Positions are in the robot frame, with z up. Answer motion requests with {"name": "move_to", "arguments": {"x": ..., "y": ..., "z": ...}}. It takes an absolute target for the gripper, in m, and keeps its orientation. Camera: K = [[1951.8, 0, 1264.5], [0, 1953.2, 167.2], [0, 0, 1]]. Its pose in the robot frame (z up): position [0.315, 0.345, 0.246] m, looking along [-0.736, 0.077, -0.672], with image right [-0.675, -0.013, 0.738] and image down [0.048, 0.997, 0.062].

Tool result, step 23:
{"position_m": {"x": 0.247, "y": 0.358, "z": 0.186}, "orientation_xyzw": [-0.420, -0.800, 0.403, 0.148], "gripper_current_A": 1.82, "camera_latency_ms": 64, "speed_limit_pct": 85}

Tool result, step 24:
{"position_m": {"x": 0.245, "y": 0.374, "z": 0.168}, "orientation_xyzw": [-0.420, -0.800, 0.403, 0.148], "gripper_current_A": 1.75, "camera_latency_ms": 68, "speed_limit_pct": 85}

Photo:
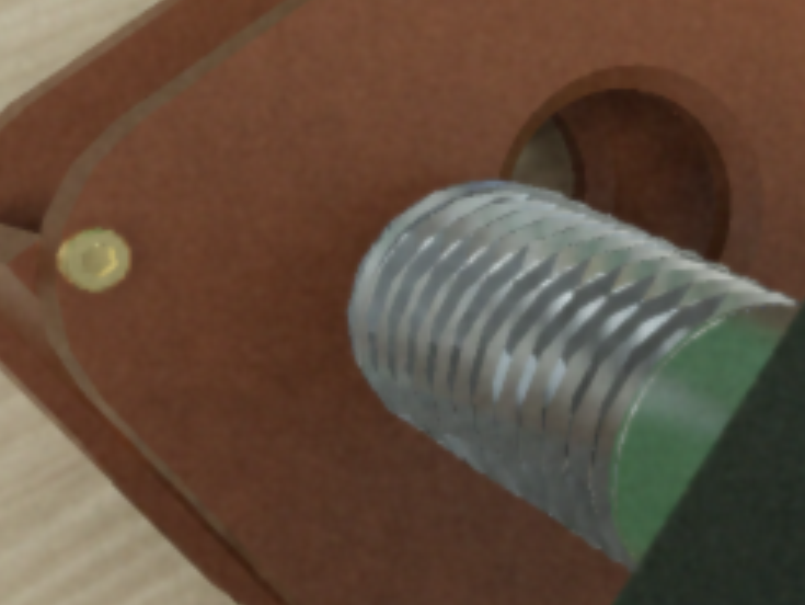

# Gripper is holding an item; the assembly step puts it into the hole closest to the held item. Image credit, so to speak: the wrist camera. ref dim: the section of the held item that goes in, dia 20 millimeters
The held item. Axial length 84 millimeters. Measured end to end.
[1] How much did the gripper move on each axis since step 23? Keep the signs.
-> {"x": -0.002, "y": 0.016, "z": -0.018}

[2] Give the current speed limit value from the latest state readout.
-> 85%

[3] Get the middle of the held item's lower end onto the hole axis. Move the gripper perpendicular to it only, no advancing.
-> {"name": "move_to", "arguments": {"x": 0.229, "y": 0.369, "z": 0.168}}
